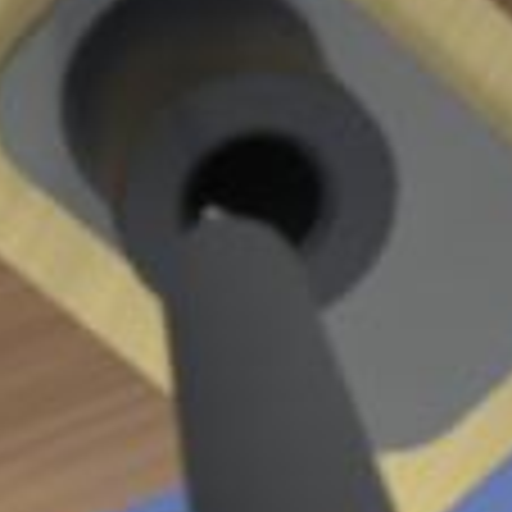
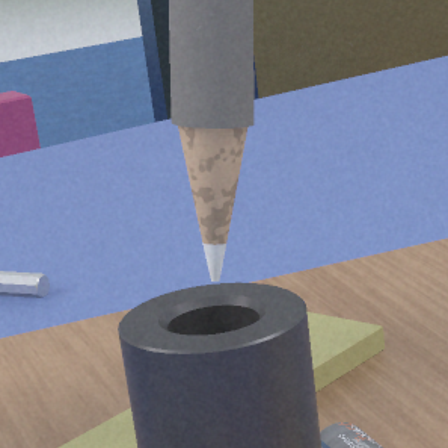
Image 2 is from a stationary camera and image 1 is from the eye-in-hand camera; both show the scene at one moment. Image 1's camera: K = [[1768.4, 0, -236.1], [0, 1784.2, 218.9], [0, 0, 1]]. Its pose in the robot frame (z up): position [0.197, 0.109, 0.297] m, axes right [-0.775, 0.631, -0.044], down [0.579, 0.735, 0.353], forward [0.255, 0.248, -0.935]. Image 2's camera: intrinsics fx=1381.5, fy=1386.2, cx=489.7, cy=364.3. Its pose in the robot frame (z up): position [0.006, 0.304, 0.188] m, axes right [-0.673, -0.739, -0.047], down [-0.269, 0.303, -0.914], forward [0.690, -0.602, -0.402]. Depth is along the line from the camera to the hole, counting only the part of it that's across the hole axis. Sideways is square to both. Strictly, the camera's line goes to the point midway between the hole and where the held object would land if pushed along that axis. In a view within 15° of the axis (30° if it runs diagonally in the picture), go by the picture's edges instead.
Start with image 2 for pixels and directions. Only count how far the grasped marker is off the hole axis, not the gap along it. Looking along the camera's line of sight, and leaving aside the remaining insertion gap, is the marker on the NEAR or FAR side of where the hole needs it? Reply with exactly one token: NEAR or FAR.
FAR
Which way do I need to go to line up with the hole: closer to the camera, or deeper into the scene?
Closer to the camera.
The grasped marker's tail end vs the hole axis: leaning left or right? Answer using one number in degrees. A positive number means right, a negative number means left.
7
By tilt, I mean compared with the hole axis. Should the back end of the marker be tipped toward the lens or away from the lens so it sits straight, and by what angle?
Toward the lens, 6°
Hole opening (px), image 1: (256, 204)
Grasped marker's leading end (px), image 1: (212, 214)
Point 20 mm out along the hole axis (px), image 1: (298, 271)
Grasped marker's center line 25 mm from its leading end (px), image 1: (228, 279)
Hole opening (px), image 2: (212, 314)
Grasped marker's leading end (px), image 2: (215, 280)
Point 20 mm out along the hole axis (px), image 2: (197, 202)
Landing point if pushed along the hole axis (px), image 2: (218, 302)
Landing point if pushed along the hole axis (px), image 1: (205, 202)
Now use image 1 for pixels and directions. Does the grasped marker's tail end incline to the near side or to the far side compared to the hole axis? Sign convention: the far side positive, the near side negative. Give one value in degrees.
-9
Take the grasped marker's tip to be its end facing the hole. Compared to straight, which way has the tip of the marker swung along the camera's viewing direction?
Away from the camera
